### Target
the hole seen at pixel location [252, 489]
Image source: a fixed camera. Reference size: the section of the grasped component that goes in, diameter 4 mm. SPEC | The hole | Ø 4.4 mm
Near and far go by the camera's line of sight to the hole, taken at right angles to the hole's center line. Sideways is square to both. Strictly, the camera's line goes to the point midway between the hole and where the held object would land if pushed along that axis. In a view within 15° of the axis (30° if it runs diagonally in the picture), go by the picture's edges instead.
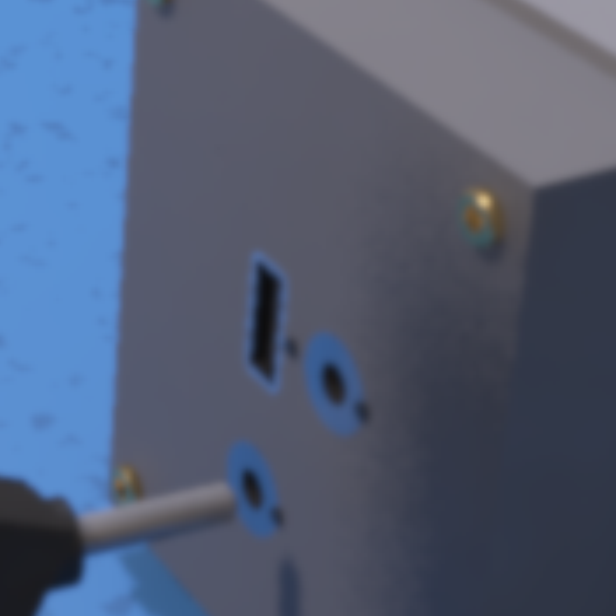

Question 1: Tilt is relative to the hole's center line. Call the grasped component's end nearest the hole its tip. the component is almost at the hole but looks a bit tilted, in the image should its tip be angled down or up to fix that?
its tip should be angled up.

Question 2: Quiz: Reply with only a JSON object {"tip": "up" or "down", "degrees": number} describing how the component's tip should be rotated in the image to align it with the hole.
{"tip": "up", "degrees": 4}

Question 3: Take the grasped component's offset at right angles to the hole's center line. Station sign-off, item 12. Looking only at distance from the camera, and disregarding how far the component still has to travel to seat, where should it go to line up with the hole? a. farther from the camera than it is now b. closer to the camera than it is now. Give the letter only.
a
